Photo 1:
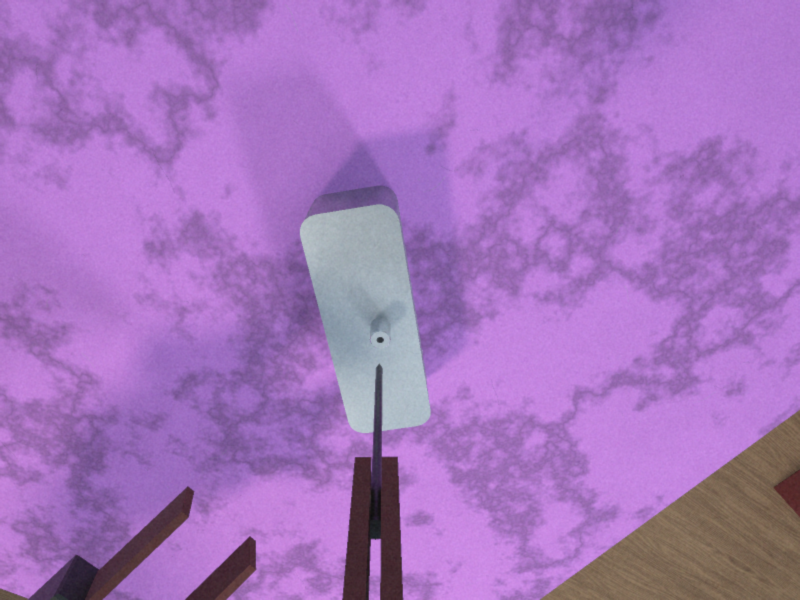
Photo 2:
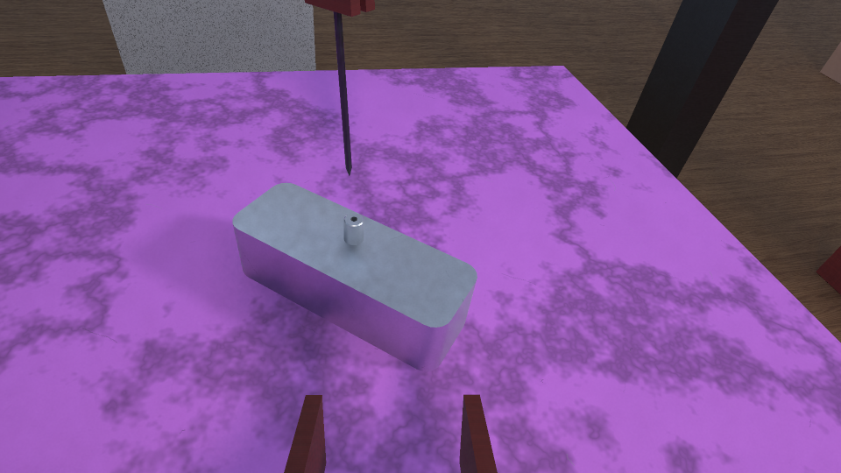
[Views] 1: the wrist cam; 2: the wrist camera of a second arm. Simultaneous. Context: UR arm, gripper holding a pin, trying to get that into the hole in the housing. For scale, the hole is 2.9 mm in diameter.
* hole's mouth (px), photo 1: [380, 339]
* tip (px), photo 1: [379, 363]
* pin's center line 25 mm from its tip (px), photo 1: [378, 402]
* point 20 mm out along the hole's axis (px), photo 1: [379, 368]
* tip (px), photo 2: [349, 175]
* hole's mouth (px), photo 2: [353, 219]
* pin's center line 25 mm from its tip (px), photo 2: [345, 116]
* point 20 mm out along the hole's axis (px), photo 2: [354, 180]
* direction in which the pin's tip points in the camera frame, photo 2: [-0.03, 0.76, 0.65]
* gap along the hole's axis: 21.2 mm
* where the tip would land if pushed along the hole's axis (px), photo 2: [349, 216]
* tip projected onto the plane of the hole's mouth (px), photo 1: [380, 334]
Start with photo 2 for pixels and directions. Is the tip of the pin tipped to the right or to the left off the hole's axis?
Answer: right
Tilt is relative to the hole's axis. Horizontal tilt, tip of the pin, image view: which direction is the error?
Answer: Right
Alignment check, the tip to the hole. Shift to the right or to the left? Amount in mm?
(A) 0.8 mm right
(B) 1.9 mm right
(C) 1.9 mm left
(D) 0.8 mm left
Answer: B
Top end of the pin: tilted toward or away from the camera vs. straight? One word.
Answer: away
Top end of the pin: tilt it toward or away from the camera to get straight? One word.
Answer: toward
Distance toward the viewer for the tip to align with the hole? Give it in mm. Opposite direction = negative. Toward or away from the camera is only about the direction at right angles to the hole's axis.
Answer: 1.8
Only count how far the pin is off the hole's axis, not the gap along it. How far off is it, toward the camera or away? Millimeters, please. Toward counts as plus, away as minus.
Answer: -1.8 mm
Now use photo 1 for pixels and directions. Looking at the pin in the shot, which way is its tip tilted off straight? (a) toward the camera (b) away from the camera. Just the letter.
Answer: b
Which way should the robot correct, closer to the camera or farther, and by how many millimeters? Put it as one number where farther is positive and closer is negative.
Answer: +2.6 mm
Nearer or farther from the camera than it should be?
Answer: nearer
